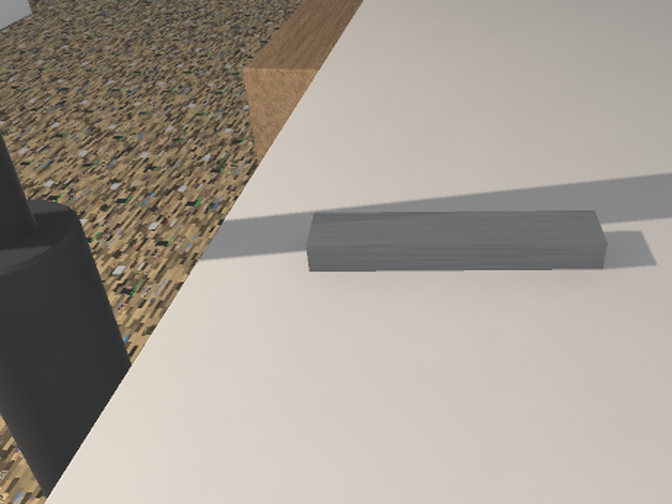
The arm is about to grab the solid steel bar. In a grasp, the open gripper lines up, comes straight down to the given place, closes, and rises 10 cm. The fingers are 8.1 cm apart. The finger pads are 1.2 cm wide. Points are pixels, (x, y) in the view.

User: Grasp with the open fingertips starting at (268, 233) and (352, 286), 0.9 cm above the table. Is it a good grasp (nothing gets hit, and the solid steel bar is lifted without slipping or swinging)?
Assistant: No.
